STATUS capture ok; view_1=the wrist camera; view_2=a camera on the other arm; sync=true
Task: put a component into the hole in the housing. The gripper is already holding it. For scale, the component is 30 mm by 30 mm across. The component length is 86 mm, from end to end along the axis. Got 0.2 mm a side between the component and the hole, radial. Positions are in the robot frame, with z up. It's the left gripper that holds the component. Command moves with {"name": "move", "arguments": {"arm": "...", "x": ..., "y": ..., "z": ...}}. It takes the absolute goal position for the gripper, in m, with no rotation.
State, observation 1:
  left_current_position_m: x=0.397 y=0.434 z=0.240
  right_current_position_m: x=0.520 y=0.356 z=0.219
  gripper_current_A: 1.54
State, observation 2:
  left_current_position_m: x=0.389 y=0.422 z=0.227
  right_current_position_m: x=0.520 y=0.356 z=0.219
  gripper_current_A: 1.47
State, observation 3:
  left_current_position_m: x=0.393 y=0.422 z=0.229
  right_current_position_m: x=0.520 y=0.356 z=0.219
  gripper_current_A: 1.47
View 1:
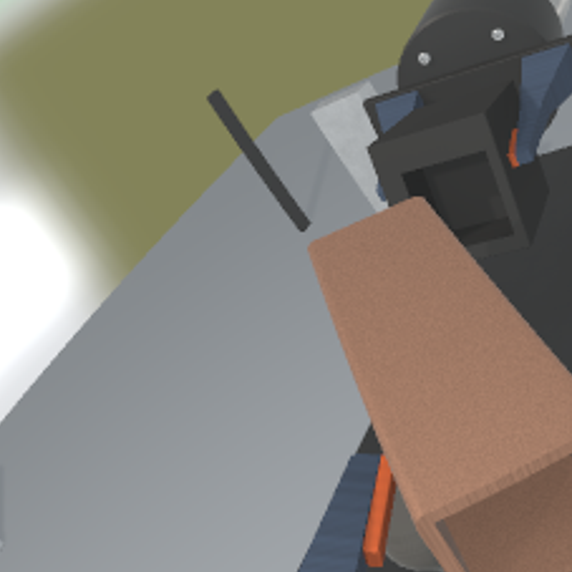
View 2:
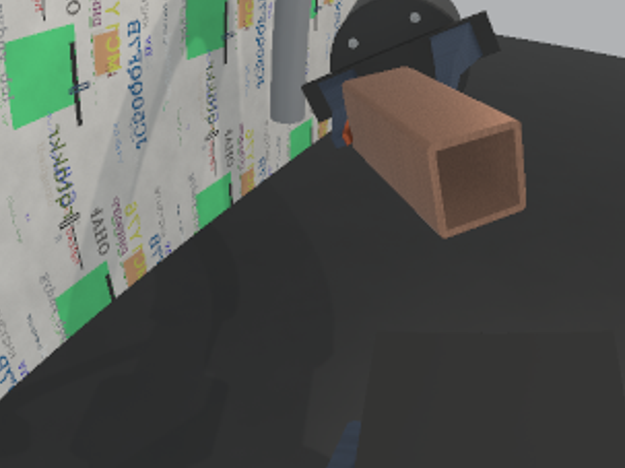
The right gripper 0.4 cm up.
{"name": "move", "arguments": {"arm": "right", "x": 0.520, "y": 0.356, "z": 0.223}}
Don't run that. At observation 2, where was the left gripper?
x=0.389 y=0.422 z=0.227
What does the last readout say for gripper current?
1.47 A
